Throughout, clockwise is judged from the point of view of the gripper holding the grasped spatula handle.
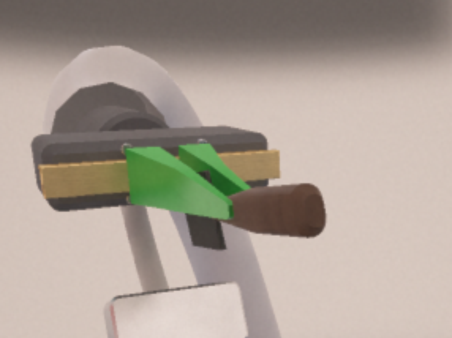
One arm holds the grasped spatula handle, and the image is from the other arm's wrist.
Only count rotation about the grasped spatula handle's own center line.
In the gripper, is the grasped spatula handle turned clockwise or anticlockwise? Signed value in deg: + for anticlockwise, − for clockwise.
-6

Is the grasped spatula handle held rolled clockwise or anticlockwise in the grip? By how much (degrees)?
6° clockwise

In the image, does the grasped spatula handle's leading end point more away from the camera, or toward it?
toward
